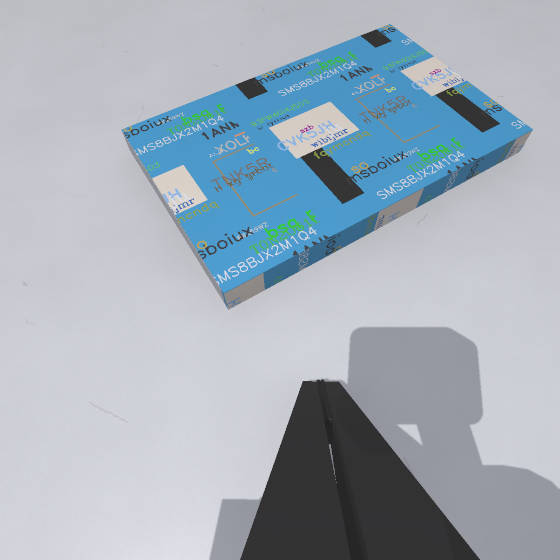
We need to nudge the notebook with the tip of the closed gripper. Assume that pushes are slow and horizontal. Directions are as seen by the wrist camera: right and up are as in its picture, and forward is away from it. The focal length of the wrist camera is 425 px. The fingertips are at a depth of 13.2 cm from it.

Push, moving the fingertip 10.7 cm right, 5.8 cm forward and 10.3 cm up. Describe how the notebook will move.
It slides along with almost no turn.

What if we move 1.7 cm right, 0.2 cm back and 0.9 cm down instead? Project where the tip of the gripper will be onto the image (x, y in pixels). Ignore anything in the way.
(376, 422)
